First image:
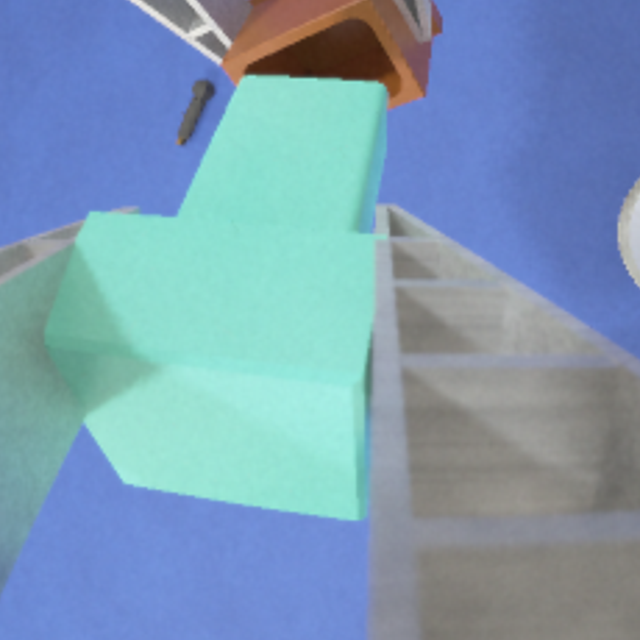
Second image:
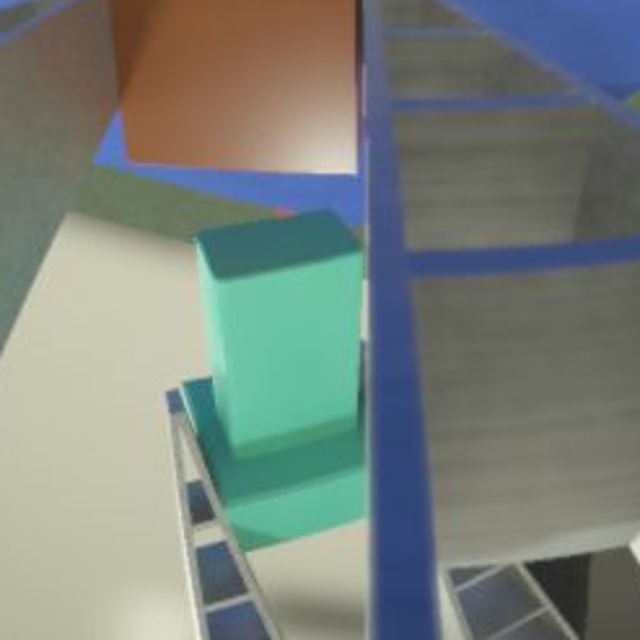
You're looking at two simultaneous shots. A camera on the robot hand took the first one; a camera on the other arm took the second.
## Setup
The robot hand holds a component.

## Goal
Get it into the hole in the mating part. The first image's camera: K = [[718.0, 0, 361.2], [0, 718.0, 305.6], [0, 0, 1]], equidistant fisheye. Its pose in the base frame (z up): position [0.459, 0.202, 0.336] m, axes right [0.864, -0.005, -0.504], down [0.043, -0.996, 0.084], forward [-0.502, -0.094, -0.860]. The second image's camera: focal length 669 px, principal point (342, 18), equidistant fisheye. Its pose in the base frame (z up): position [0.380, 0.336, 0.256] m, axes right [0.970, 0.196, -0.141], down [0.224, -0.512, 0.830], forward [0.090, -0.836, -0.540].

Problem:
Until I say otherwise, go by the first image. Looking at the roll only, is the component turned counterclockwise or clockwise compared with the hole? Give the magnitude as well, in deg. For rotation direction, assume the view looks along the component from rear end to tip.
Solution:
clockwise, 28.3°

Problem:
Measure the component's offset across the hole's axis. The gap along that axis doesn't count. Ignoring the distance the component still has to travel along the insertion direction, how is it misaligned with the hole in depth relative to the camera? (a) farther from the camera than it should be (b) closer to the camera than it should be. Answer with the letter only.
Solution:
b

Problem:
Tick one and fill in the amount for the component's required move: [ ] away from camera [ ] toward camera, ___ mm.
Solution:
Away from camera, 4 mm

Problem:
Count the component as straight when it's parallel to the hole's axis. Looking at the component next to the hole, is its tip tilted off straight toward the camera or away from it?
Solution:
Its tip is tilted off toward the camera.

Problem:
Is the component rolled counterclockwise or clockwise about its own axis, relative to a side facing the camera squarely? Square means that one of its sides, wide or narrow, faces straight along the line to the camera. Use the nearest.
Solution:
counterclockwise
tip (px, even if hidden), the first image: (314, 113)
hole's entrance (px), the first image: (321, 79)
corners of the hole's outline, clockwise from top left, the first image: (236, 70), (362, 12), (409, 91), (286, 139)
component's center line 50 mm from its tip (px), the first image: (244, 338)
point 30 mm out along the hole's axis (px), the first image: (291, 169)
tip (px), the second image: (278, 241)
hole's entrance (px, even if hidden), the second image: (254, 138)
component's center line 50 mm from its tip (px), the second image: (286, 431)
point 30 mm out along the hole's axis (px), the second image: (265, 288)
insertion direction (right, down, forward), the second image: [-0.01, -0.97, -0.22]
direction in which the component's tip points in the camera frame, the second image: [0.02, -0.97, -0.25]
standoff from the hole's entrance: 18 mm
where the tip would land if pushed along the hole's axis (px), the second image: (273, 145)
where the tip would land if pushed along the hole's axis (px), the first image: (331, 64)
